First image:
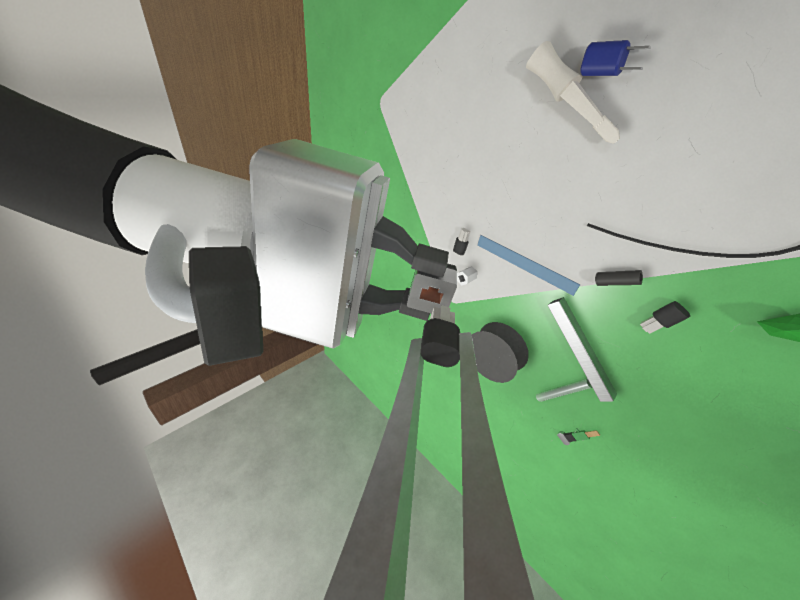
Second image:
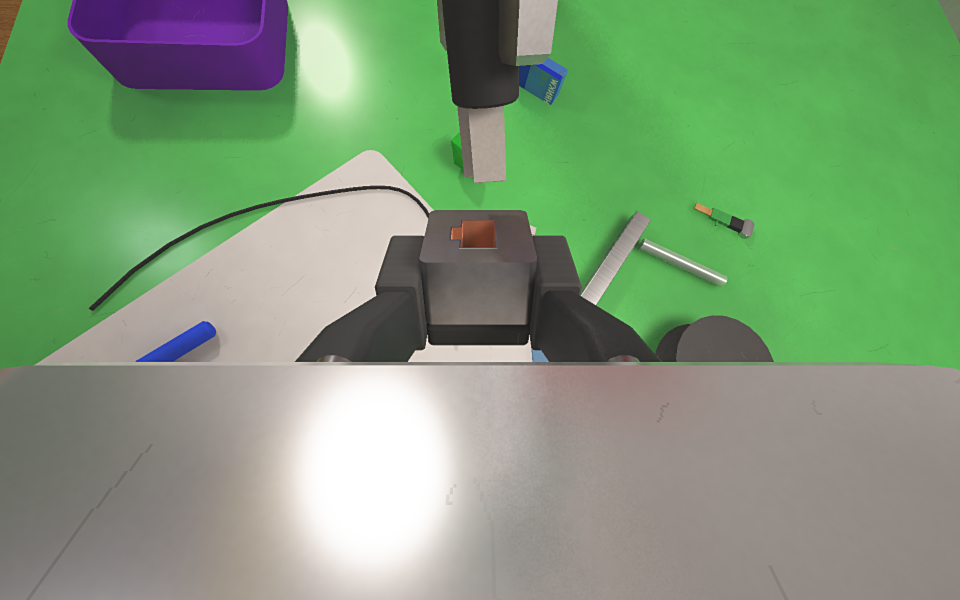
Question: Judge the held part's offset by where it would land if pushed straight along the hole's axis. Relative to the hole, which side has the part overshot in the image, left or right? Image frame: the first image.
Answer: Right
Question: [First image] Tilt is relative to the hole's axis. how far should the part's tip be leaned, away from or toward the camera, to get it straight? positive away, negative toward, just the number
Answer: -5°
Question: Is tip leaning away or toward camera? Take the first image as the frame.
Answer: away
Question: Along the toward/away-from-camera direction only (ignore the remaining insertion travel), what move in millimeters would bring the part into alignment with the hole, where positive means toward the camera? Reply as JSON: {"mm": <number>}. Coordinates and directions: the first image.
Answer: {"mm": 4.3}
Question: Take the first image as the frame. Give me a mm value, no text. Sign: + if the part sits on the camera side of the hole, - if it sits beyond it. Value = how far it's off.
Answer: -4.3
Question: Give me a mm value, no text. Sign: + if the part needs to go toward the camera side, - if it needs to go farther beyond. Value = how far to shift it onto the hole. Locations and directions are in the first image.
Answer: 4.3
